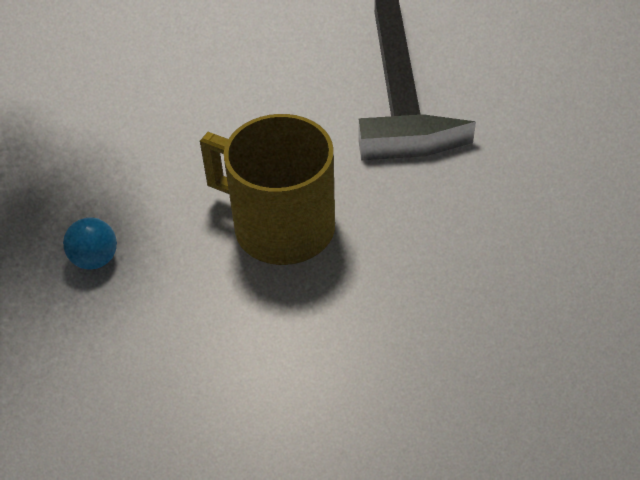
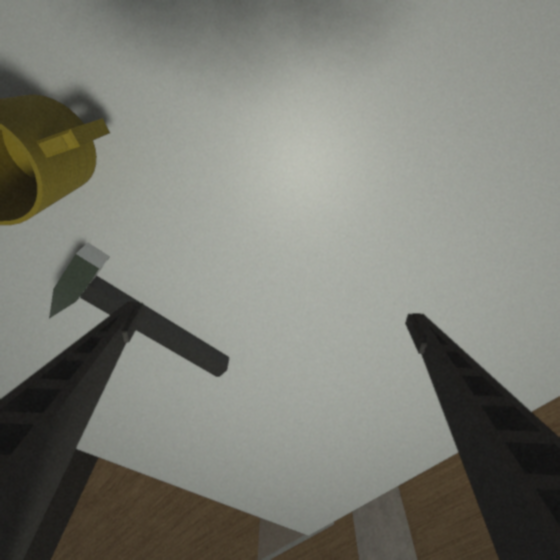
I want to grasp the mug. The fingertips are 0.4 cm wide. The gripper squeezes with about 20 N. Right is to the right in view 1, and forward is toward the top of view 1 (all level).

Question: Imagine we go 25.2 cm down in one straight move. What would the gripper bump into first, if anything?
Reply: The table
